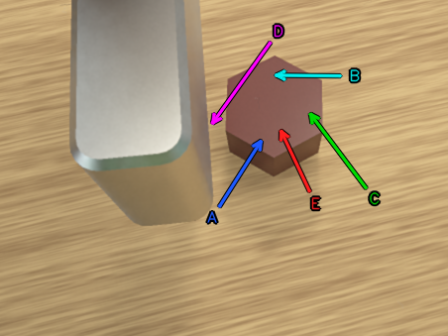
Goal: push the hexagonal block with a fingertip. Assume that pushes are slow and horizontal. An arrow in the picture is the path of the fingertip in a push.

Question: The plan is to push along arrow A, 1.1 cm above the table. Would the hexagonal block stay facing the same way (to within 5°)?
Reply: Yes.
